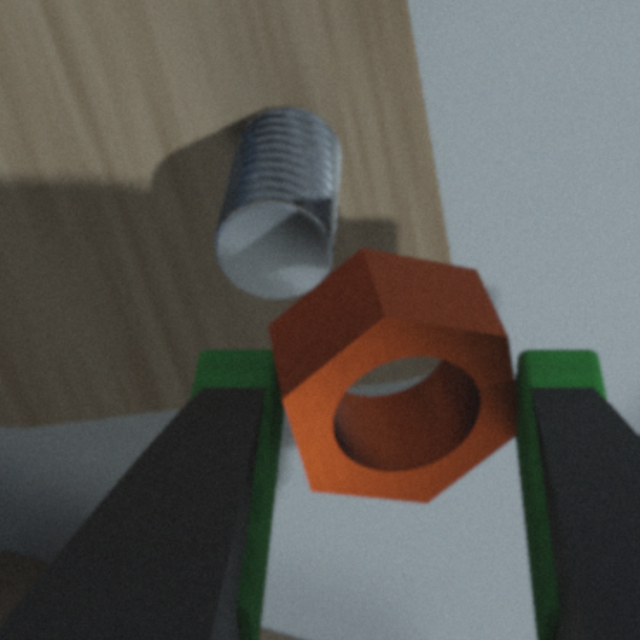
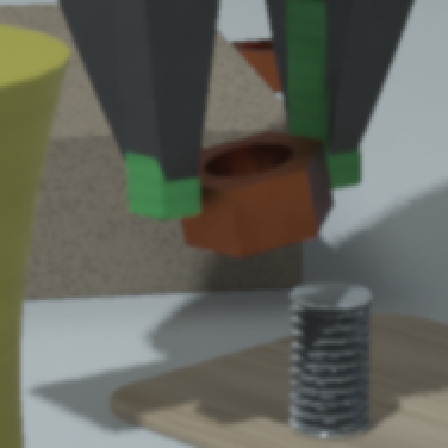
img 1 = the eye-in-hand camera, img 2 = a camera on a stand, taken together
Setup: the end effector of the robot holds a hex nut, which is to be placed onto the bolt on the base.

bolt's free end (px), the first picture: (273,254)
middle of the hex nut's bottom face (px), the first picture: (383,341)
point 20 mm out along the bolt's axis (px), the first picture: (251,388)
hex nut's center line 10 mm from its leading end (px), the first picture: (407,414)
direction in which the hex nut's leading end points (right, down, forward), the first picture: [-0.22, -0.54, 0.81]
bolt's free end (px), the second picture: (331,292)
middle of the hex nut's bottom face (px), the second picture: (260,226)
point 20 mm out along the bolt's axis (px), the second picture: (333,156)
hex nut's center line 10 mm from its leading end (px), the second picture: (248,161)
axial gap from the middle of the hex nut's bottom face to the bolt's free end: 11 mm
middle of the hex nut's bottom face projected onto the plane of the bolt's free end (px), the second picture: (260,301)
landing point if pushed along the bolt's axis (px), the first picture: (384,272)
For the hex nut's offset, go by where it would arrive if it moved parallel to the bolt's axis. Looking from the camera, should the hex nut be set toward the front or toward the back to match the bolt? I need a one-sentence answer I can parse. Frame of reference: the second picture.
It should be set toward the back.
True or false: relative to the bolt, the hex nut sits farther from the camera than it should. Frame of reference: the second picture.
False
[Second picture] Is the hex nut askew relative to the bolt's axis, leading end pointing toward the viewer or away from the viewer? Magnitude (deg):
away, 7 deg
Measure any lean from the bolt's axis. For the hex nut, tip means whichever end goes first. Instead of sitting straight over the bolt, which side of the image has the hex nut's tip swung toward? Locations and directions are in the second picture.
Right
